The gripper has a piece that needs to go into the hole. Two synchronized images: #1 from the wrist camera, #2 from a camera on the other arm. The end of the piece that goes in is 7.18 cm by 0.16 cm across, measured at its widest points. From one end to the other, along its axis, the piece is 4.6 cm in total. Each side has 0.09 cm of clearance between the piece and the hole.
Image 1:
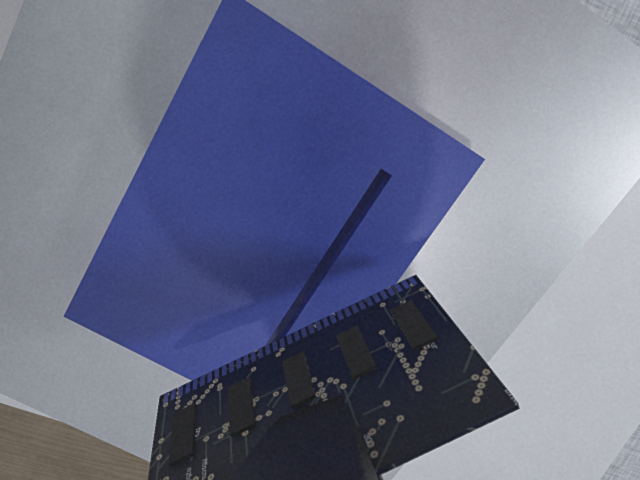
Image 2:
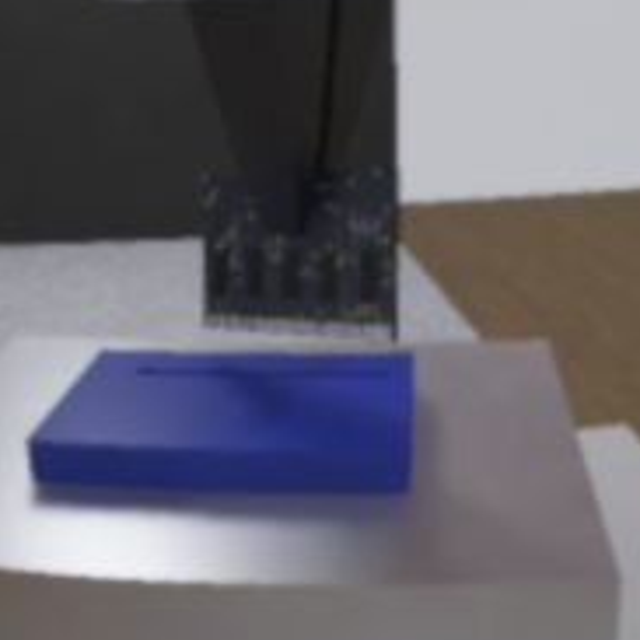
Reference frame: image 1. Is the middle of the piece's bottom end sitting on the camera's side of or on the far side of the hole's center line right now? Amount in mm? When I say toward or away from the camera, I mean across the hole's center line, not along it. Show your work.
Image 1: leading end at [289, 336], hole at [311, 286]
Image 2: leading end at [294, 334], hole at [260, 374]
Let g be the gap along the axis, d the offset away from image 1's camera, and s the offset to the right in image 1
s ≈ -4.9 mm
In image 1 it looks 12.8 mm out along the axis: 0.4 g + 0.92 d + 0.04 s = 12.8
In image 2 it looks 10.7 mm out along the axis: 0.94 g + 0.11 d + 0.32 s = 10.7
Solving: g = 12.0 mm, d = 8.9 mm
=> 8.9 mm to the far side
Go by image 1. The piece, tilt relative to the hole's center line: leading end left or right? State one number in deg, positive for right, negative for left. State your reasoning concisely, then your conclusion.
Leading end at [289, 336]
20 mm back along its center line: [302, 391]
If it were straight, that would be at [284, 383]
The difference has a component of 18.4 px right
At about 4.64 px/mm, that's 18.4 / 4.64 = 4.0 mm
Its back end leans asin(4.0 / 20) = 12° that way, so its leading end points left
=> -12
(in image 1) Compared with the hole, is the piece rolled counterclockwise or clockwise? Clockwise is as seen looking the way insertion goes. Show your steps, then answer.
Across its leading end, its midline runs from [166, 394] to [411, 278]
Matched to the hole, that would run from [225, 432] to [363, 225]
So it's rolled about 35° clockwise
=> Clockwise
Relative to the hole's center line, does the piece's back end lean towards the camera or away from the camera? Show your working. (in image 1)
Leading end at [289, 336]
20 mm back along its center line: [302, 391]
If it were straight, that would be at [284, 383]
The difference has a component of 8.6 px away from the camera
At about 3.98 px/mm, that's 8.6 / 3.98 = 2.2 mm
Its back end leans asin(2.2 / 20) = 6° that way, so its leading end points towards the camera
=> Away
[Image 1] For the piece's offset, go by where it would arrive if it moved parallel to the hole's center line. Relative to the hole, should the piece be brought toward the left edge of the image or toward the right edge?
It should be brought toward the right edge.
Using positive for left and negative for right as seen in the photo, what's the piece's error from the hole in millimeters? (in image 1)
+4.9 mm
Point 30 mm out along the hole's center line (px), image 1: [309, 342]
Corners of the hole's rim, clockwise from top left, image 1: [381, 168], [392, 175], [250, 388], [240, 383]
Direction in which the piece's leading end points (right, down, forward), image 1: [-0.20, -0.41, 0.89]
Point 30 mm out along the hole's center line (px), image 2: [255, 273]
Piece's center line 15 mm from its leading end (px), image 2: [294, 282]
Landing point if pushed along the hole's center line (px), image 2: [296, 374]
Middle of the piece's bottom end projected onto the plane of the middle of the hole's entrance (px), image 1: [291, 315]
